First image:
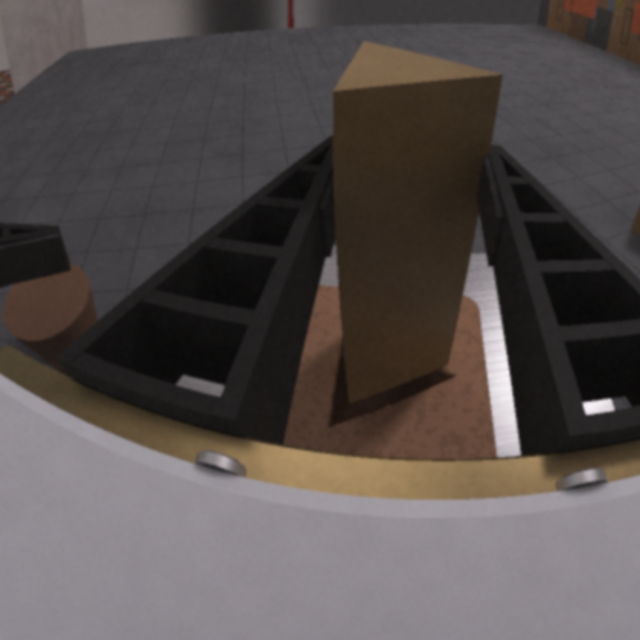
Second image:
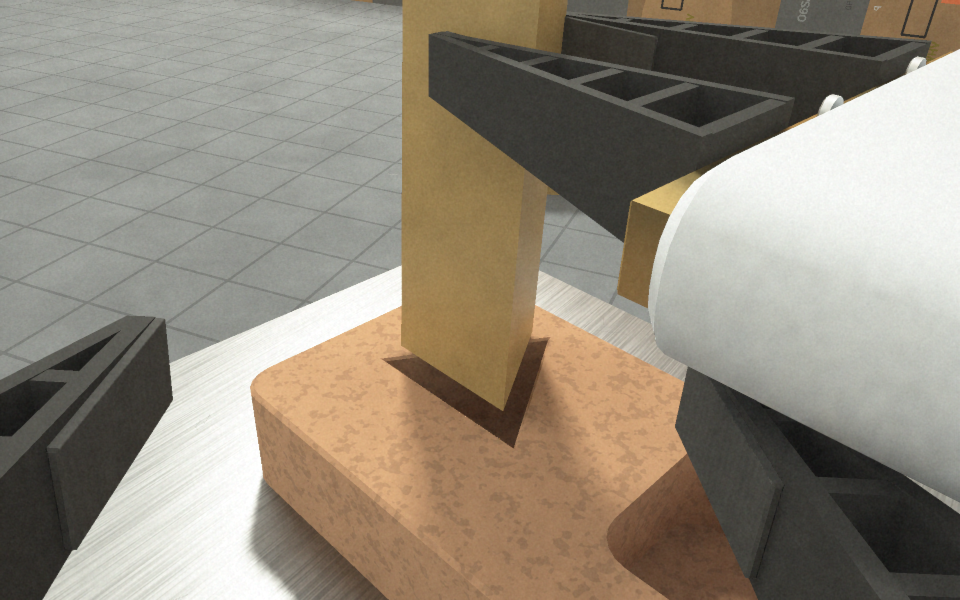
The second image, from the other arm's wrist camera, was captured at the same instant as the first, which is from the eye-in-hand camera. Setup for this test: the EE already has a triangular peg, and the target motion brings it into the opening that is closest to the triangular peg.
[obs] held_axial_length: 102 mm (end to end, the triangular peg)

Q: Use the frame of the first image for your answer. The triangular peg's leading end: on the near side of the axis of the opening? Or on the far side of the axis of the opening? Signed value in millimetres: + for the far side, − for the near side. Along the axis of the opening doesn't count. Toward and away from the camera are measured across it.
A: 4.0

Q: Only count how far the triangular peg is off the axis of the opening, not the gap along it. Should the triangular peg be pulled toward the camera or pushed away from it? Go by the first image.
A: pulled

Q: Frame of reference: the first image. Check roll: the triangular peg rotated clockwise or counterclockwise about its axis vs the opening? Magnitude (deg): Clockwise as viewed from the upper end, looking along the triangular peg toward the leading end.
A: 0.0°

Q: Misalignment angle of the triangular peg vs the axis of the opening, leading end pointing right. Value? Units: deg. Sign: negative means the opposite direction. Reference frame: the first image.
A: -1.4

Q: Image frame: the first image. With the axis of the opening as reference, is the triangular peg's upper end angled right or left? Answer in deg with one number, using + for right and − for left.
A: 1.4

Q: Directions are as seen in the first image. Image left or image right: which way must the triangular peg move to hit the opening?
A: Image left

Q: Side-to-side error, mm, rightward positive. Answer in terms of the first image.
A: 3.5 mm

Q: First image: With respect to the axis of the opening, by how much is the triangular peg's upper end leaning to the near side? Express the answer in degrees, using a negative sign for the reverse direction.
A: 0.0

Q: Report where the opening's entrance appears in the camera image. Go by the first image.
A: (376, 372)

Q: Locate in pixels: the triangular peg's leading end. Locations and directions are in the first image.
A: (386, 361)

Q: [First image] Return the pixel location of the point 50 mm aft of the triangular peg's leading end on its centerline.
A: (390, 257)

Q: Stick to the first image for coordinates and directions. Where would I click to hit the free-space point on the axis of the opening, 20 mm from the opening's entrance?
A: (374, 339)

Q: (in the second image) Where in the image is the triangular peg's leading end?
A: (478, 360)

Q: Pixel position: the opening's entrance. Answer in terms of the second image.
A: (482, 377)

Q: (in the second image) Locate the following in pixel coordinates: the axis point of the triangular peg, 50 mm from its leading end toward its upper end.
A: (490, 178)

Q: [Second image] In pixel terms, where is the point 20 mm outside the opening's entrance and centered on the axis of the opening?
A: (485, 311)

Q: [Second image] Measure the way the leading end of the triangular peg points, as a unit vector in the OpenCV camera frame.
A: [-0.06, 0.86, 0.50]

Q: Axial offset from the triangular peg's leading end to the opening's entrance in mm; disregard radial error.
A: 1.5 mm

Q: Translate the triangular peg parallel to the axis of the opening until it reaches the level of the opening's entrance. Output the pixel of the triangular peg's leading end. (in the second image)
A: (478, 365)

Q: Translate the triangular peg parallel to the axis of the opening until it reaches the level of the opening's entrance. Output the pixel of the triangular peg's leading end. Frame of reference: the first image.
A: (386, 363)
